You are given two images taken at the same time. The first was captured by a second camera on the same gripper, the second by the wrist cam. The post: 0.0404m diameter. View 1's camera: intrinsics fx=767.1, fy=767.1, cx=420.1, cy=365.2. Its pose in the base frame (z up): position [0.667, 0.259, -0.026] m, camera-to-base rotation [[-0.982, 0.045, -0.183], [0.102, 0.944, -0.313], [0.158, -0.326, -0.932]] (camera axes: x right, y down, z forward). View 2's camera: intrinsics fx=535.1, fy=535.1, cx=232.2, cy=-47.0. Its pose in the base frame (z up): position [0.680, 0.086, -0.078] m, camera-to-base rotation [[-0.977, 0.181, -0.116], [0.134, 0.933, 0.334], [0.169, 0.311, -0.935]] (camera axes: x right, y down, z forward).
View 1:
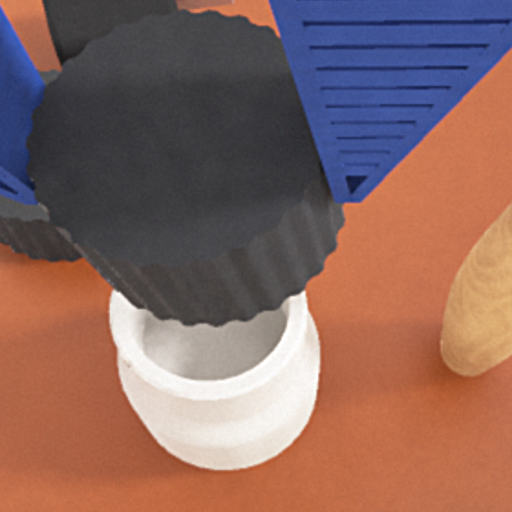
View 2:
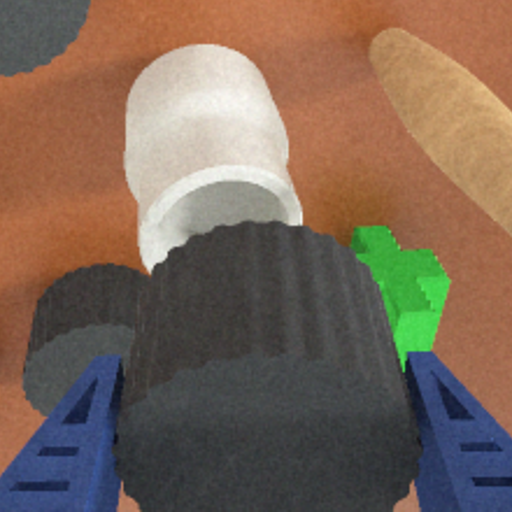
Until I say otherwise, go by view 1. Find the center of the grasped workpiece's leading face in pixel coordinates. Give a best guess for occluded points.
(218, 207)
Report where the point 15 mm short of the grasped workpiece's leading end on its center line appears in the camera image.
(193, 159)
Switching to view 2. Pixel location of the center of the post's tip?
(223, 236)
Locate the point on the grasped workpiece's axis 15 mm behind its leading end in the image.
(264, 403)
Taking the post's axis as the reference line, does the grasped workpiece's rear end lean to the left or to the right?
left
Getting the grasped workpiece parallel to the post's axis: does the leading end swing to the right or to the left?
left
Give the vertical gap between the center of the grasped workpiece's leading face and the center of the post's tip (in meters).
0.0271
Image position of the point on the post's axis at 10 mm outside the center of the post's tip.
(230, 272)
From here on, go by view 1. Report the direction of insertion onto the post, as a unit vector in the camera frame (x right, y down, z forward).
[-0.16, 0.33, 0.93]
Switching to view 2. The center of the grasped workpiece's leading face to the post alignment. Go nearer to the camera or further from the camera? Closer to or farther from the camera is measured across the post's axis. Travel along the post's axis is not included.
further
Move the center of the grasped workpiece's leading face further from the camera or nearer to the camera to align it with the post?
further
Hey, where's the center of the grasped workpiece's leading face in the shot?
(260, 315)
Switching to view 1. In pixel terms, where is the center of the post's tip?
(210, 306)
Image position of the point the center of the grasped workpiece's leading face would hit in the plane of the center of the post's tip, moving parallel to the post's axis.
(229, 273)
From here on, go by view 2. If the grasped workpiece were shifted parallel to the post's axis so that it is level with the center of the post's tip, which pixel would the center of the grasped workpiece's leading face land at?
(235, 208)
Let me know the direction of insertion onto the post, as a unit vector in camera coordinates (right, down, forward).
[-0.17, -0.31, 0.94]
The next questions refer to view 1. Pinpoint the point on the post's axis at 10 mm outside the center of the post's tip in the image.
(205, 286)
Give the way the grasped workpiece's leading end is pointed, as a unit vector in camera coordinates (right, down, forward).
[0.02, 0.33, 0.94]
